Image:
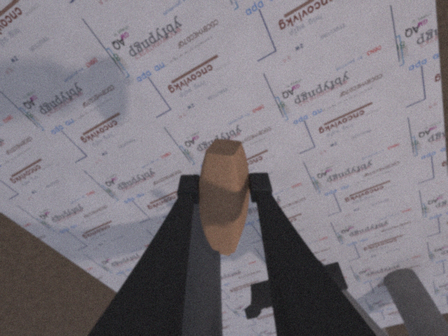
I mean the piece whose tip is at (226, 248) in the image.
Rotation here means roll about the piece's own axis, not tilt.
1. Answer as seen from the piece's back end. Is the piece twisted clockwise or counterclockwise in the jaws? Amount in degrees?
18 deg clockwise
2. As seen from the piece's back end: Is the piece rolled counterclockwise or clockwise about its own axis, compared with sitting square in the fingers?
clockwise
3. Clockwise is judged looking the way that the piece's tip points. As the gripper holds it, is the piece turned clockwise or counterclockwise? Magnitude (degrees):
18 deg clockwise
